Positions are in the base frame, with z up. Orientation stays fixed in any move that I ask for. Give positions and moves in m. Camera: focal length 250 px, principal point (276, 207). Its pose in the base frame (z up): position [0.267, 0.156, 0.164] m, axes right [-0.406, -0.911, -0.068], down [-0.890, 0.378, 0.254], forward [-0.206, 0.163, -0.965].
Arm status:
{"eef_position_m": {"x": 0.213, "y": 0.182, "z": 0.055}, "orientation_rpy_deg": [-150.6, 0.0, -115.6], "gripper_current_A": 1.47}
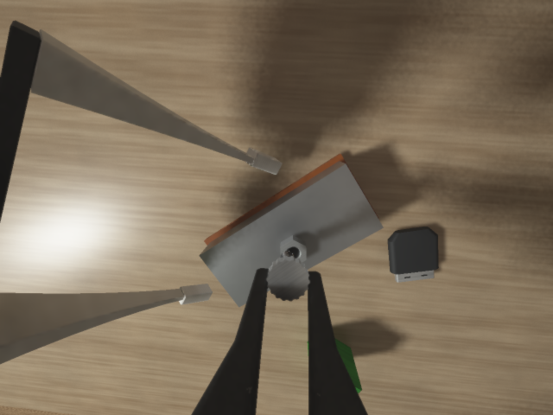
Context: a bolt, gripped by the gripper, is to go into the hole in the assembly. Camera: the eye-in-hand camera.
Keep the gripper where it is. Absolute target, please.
{"x": 0.213, "y": 0.182, "z": 0.055}

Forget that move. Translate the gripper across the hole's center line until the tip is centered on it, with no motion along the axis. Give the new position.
{"x": 0.210, "y": 0.180, "z": 0.055}
